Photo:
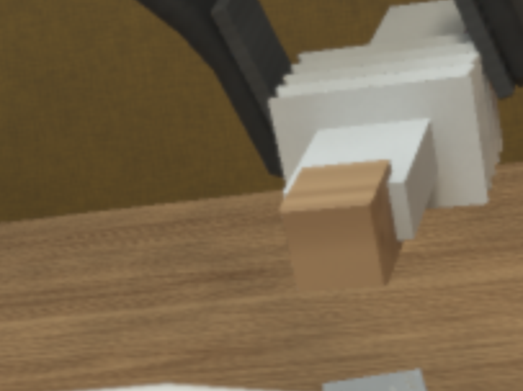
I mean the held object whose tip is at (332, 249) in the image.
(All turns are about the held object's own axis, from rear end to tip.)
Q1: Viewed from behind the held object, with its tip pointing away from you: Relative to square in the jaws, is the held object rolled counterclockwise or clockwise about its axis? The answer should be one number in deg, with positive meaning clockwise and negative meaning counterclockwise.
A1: -15.4
